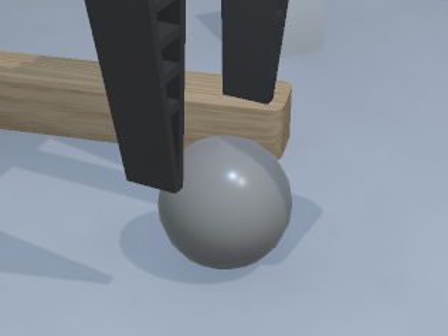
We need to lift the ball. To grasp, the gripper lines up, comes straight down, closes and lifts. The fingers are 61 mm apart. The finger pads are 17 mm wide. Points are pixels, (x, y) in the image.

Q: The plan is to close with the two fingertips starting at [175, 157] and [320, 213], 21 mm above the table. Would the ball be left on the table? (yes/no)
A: no
